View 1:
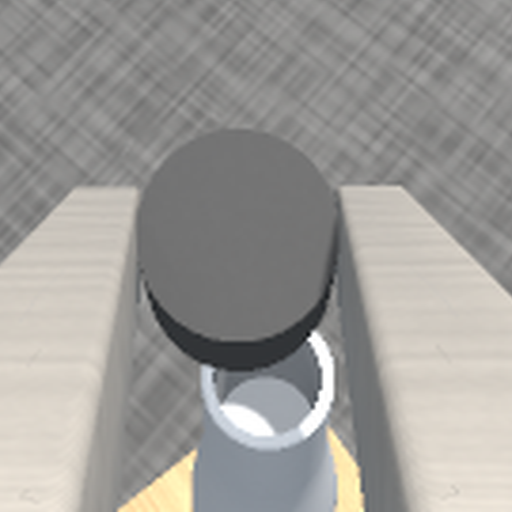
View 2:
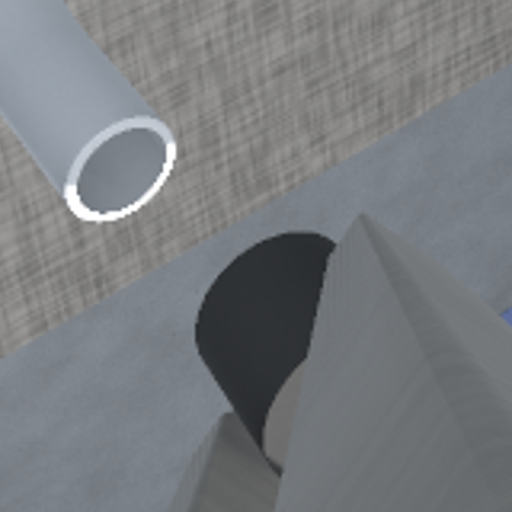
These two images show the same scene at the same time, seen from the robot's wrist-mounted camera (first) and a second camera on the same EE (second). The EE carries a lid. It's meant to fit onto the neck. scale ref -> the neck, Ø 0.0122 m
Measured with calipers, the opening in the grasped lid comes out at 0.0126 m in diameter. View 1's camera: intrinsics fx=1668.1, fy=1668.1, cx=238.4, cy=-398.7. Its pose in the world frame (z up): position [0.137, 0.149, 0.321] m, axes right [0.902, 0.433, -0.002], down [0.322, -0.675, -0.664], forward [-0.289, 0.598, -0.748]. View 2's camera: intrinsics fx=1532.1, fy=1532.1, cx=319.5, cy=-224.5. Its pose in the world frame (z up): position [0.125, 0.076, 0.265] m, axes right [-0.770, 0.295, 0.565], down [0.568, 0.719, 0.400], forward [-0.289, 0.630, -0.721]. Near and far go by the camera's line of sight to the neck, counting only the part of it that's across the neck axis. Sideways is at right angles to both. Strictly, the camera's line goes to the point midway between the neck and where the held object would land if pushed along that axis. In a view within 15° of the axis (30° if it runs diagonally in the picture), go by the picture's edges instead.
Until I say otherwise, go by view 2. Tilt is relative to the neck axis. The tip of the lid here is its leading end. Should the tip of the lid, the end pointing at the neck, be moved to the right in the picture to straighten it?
No

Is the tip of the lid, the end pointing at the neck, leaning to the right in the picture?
Yes

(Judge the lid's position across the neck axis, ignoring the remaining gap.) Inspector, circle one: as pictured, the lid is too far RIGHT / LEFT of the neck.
Right

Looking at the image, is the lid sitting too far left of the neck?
No

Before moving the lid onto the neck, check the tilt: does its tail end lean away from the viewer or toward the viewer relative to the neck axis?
Toward
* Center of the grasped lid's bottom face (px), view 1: (239, 270)
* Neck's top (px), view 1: (267, 376)
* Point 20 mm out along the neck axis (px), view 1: (270, 299)
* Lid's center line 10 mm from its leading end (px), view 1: (238, 242)
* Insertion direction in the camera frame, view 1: [0.00, 0.66, 0.75]
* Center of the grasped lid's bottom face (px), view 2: (272, 304)
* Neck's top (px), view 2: (122, 171)
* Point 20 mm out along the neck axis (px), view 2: (228, 302)
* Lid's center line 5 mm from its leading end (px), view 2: (299, 340)
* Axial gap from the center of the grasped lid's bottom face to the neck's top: 23 mm
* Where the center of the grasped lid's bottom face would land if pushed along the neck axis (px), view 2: (145, 152)
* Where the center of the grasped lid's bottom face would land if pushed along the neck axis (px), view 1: (239, 362)
